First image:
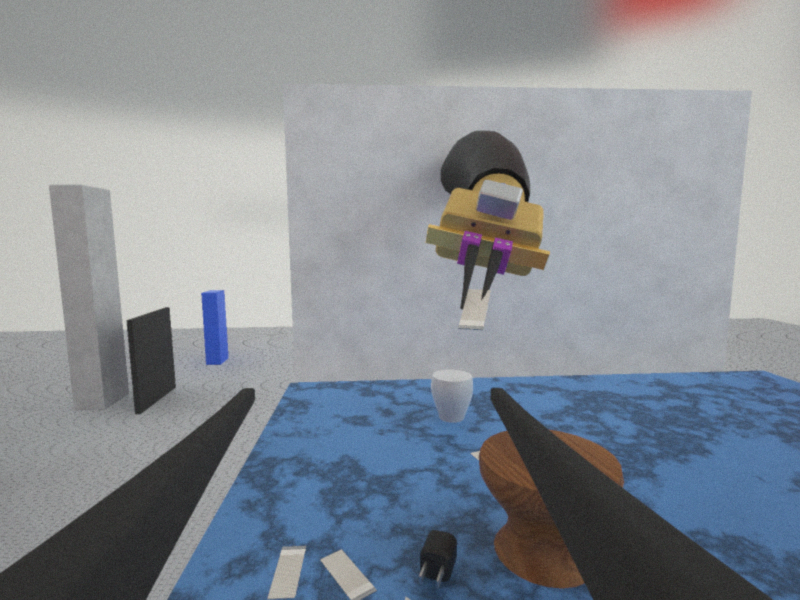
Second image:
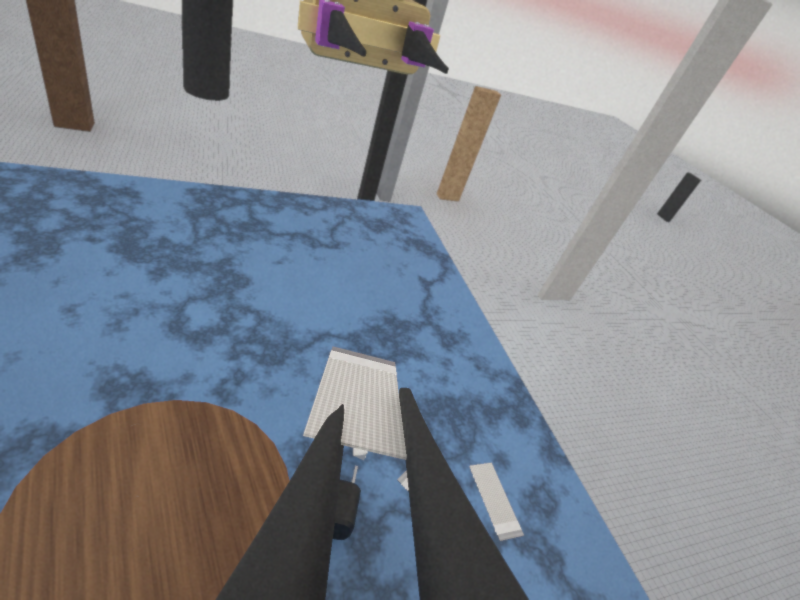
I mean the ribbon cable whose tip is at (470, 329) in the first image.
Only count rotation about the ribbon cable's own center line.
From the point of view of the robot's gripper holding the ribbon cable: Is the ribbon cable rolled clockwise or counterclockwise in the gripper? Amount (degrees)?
14.9 deg clockwise

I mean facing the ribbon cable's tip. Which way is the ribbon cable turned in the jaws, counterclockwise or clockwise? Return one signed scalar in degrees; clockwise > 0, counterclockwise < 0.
-14.9

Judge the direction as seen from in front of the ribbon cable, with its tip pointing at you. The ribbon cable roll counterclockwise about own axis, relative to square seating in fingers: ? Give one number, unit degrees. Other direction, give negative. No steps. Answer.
14.9

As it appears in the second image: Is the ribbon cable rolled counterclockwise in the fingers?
No
